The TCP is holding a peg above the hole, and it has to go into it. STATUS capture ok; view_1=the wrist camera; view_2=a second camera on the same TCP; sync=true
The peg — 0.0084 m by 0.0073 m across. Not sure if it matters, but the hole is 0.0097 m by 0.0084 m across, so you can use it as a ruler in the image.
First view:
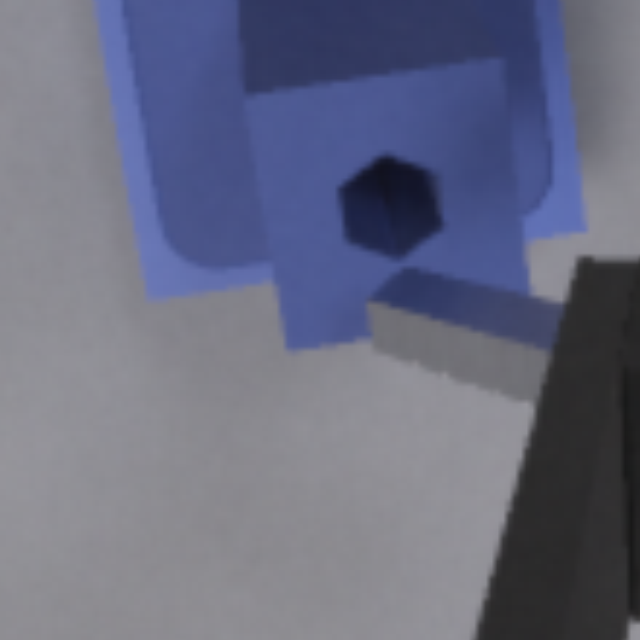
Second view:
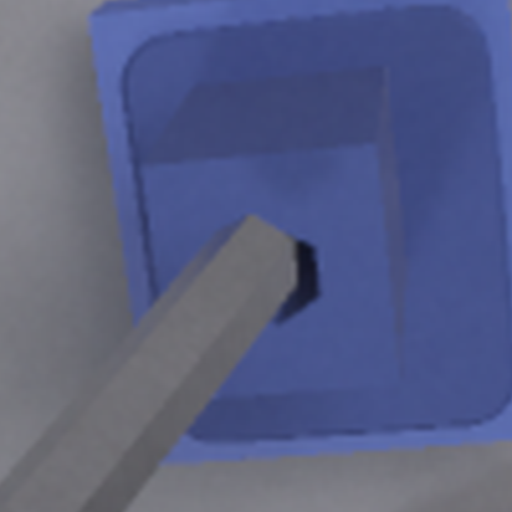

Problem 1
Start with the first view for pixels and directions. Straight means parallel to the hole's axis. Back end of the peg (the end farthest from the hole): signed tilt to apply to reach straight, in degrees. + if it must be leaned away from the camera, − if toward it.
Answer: 10°
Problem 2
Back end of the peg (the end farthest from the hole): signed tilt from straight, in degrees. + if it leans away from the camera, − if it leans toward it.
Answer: -10°
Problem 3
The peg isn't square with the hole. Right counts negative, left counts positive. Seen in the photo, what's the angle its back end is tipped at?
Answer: -20°
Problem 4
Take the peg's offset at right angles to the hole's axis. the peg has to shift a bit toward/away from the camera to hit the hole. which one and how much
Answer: toward, 5.3 mm
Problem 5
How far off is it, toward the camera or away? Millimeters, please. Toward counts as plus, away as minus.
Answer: -5.3 mm
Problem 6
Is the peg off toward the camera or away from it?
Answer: away
